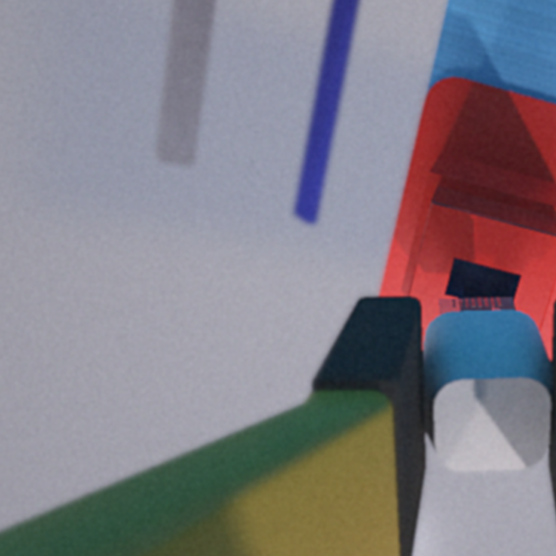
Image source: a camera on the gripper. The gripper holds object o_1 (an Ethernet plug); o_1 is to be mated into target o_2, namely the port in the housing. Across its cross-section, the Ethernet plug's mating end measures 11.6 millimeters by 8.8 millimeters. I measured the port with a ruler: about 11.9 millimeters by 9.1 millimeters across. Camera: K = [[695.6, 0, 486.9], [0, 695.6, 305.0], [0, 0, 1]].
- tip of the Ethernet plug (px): [475, 317]
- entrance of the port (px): [482, 284]
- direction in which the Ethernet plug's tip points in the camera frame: [-0.07, -0.36, 0.93]
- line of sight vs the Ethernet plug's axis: 22 degrees
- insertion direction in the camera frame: [0.00, -0.32, 0.95]
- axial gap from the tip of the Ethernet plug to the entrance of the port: 0.0094 m
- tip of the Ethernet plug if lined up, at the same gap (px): [482, 302]
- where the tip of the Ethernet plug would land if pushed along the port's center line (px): [476, 298]
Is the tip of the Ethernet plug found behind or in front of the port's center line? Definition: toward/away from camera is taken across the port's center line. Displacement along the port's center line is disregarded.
behind
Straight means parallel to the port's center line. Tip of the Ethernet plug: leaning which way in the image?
Left
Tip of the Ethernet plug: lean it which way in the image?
Right
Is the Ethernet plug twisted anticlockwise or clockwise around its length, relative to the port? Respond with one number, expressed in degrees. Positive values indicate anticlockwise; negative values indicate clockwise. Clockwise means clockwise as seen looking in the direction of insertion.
15
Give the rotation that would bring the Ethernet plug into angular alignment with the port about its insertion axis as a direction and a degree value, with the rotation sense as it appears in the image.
clockwise 15 deg
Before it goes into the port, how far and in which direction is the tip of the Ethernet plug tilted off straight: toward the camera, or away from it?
2° toward the camera
